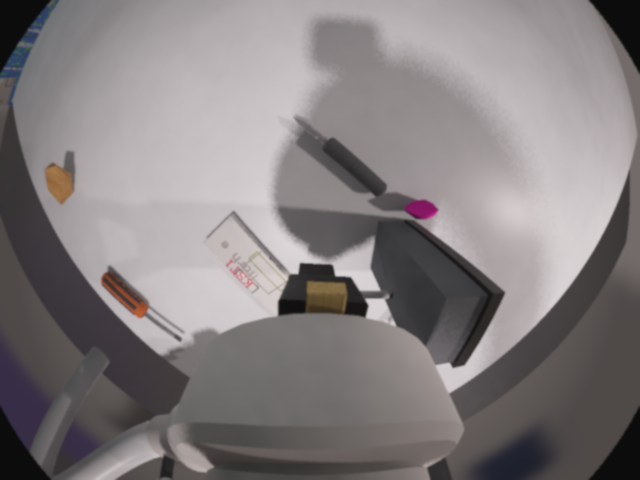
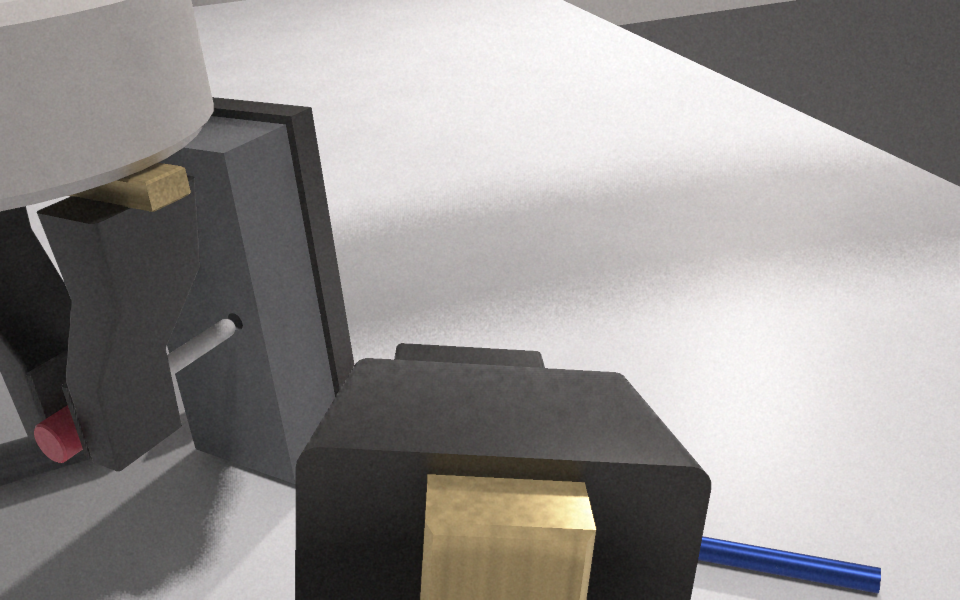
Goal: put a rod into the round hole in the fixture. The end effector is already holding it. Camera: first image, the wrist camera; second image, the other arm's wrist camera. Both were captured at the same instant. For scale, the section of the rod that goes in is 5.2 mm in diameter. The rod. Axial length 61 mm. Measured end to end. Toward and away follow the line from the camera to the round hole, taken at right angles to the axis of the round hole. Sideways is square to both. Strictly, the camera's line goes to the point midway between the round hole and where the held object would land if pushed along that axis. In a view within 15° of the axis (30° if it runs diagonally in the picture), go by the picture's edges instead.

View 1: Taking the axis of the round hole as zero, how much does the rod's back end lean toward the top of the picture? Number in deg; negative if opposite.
0
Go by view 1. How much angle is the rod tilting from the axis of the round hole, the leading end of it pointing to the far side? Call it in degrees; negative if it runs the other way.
0
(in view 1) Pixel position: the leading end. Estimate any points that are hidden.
x=389, y=294
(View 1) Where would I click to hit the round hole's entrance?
x=391, y=294
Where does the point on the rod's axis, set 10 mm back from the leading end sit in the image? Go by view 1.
x=374, y=294
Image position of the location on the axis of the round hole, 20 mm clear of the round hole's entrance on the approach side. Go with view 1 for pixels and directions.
x=360, y=294
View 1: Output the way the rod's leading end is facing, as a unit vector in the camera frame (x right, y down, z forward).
[1.00, 0.06, 0.05]
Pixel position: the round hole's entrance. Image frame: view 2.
x=235, y=321
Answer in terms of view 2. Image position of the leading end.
x=232, y=324
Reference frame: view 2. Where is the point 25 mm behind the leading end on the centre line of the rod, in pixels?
x=165, y=368
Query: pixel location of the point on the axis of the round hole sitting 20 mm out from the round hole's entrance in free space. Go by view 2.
x=182, y=356
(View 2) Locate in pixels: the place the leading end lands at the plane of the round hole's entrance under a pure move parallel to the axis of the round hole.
x=235, y=321
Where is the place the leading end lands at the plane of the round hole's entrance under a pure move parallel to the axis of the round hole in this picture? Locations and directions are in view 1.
x=391, y=294
